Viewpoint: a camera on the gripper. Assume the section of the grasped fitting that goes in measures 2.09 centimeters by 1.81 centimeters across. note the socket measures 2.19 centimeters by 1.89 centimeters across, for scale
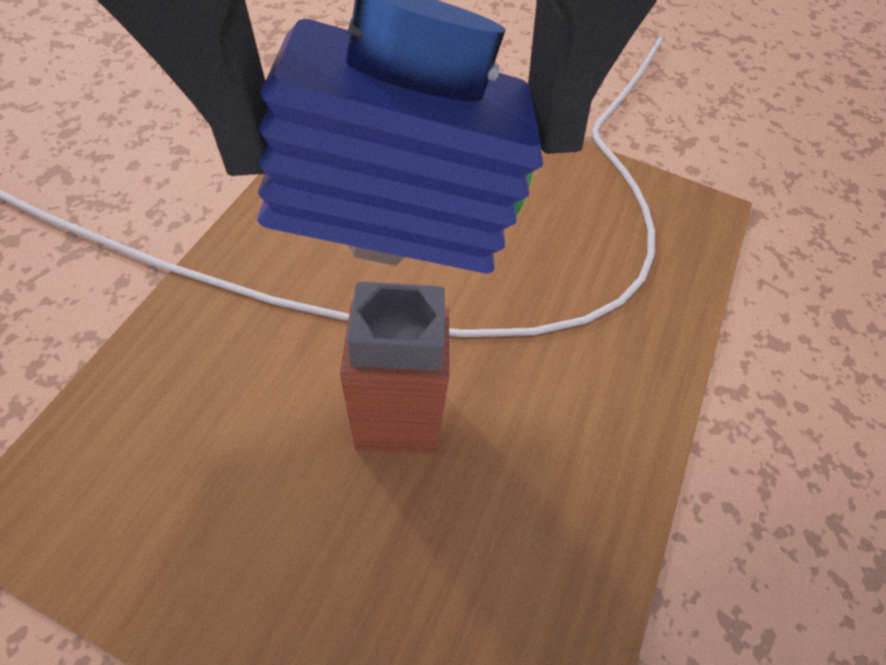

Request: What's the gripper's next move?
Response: Swing the grasped fitting's rear end 11° left, pivoting on its tip. Move the grasped fitting 5 mm right and 1 mm towards the camera. Then push it straight in.

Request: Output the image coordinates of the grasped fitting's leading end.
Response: (378, 237)

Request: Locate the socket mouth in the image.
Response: (398, 311)

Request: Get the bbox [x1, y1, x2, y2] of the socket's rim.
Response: [361, 287, 434, 338]

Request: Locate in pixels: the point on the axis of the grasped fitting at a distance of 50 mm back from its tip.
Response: (427, 31)

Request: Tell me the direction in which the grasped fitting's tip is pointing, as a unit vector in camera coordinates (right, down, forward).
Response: [-0.26, 0.62, 0.74]

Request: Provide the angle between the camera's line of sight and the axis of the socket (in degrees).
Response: 42°

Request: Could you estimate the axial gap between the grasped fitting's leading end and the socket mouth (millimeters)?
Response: 26 mm

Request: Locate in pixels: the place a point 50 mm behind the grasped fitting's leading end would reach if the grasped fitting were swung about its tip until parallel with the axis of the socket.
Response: (374, 20)

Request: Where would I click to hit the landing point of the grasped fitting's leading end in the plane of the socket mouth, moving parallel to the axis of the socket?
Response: (379, 310)
